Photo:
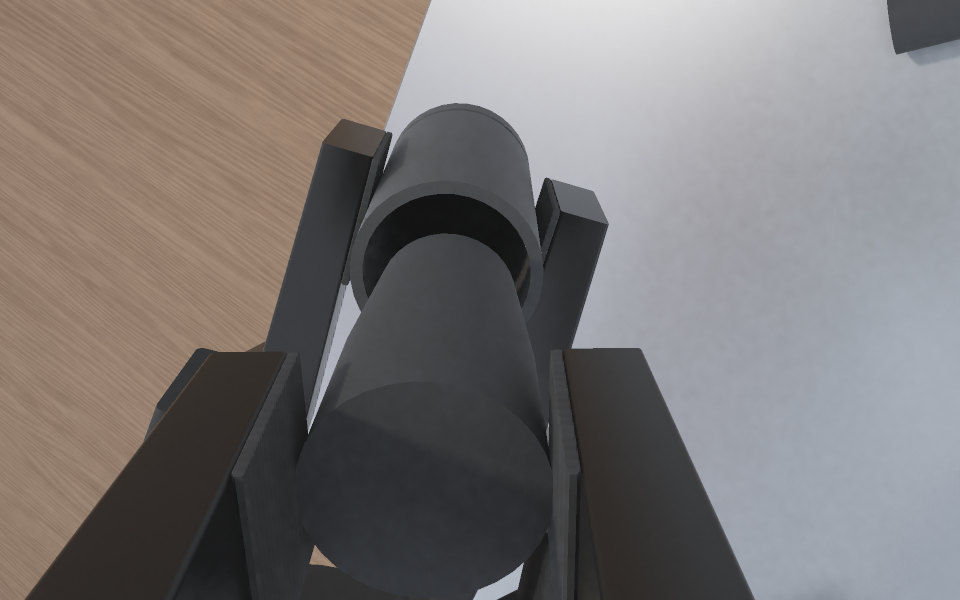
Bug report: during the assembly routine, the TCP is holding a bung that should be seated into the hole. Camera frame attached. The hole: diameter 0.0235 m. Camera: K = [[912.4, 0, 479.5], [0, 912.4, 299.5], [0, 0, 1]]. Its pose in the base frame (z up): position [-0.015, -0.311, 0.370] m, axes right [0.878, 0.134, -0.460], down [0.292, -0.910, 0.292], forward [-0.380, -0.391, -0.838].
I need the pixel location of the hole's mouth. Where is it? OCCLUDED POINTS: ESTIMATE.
(446, 274)
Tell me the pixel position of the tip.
(447, 298)
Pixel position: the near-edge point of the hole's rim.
(456, 194)
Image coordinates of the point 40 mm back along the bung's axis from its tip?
(428, 461)
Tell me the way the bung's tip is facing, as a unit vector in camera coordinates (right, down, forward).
[0.01, -0.40, 0.91]
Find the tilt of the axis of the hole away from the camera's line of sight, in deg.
22°
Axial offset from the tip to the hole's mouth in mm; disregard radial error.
2 mm
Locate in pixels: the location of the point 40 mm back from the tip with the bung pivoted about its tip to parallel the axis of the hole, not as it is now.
(428, 457)
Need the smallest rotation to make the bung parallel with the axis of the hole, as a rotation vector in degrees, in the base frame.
[-1, 0, 0]
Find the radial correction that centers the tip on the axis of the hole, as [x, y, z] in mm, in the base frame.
[-0.5, 2.7, 0.2]
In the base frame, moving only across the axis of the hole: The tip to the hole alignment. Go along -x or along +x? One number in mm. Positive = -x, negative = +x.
0
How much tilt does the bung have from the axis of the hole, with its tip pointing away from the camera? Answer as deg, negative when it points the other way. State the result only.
-1
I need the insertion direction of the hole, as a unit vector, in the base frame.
[-0.45, 0.00, -0.89]
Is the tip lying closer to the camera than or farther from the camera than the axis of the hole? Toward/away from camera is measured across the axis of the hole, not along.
Farther
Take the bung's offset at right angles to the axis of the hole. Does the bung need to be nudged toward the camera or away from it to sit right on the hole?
Toward it
